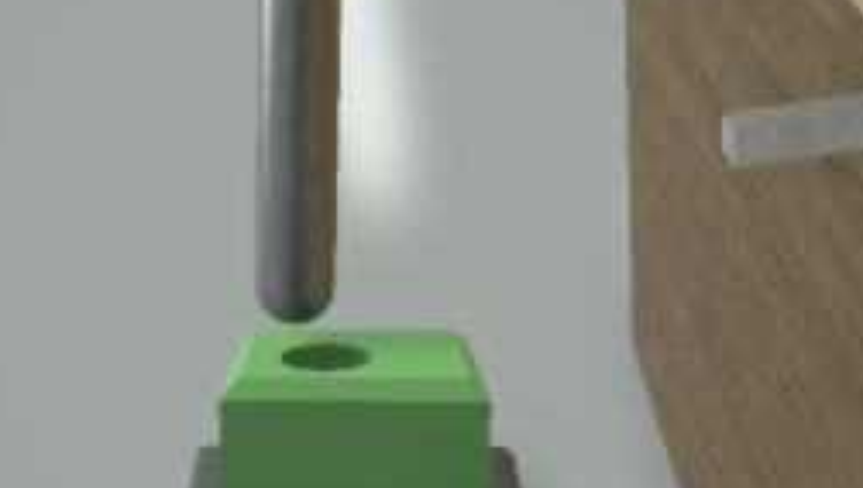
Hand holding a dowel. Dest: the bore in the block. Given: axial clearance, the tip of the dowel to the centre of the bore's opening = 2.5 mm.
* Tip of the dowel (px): [294, 323]
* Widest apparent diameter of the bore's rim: 92 px
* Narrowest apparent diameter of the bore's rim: 26 px
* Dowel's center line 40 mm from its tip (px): [299, 24]
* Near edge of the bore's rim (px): [326, 370]
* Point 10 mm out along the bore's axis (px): [325, 281]
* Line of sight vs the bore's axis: 73 degrees
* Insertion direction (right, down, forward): [0.00, 0.98, 0.19]
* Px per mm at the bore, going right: 7.7
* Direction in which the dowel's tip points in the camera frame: [-0.02, 0.99, 0.16]
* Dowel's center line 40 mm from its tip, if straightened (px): [291, 23]
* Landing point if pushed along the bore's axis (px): [294, 341]
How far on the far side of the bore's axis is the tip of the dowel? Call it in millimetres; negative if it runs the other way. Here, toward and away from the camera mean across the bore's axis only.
7.7
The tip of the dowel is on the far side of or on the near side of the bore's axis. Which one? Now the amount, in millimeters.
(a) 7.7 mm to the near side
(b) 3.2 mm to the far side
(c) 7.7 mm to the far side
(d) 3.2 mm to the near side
c
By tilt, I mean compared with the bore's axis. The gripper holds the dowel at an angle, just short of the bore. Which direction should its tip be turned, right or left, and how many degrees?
Right, 2 degrees
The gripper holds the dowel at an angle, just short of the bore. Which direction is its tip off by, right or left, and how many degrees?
Left, 2 degrees
